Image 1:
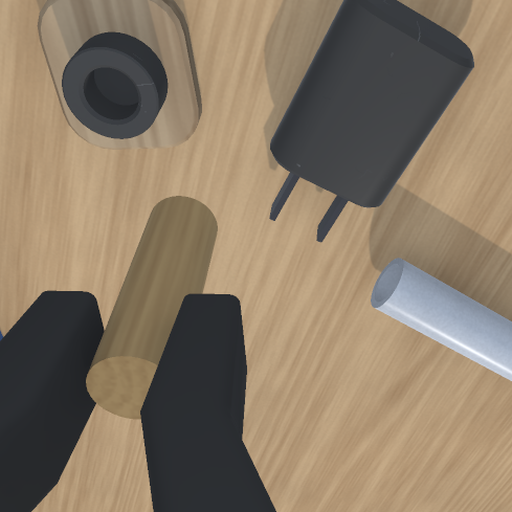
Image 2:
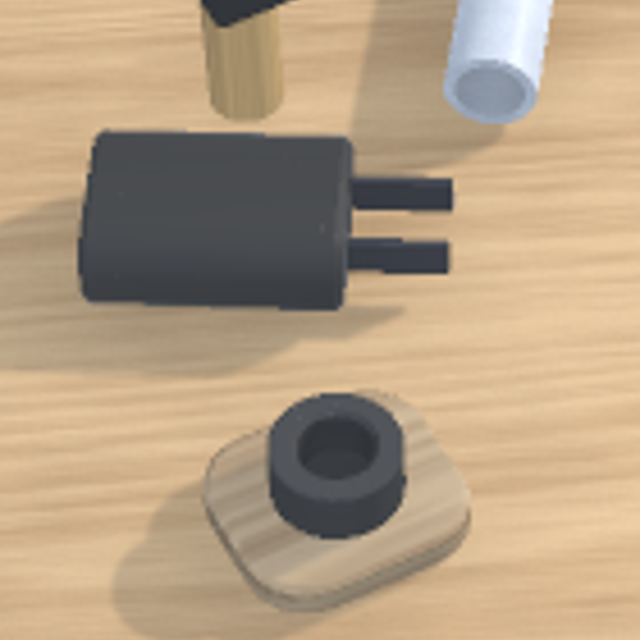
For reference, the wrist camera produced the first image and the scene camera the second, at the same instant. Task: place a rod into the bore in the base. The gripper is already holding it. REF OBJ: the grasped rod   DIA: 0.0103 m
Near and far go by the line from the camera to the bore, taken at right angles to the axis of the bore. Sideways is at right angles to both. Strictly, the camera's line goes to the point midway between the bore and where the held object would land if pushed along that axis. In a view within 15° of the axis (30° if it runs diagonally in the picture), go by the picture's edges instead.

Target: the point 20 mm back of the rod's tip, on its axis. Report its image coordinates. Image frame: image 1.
(157, 307)
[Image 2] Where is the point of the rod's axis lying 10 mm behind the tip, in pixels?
(242, 42)
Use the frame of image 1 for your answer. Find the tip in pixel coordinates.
(183, 225)
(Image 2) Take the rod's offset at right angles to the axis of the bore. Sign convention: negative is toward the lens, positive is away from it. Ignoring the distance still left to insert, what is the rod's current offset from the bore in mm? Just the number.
23
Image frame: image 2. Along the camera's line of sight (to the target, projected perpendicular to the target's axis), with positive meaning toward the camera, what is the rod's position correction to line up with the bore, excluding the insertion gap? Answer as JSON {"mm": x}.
{"mm": 23}
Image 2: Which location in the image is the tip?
(247, 95)
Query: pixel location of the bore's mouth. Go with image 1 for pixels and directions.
(110, 95)
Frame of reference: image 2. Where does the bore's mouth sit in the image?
(335, 444)
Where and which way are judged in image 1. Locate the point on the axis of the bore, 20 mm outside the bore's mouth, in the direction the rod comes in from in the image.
(79, 139)
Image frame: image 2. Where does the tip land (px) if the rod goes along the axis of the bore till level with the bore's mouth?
(263, 323)
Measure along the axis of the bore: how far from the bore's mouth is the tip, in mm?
48 mm
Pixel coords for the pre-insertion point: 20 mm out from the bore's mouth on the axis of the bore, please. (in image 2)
(330, 354)
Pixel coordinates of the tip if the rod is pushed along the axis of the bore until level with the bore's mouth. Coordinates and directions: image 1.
(230, 96)
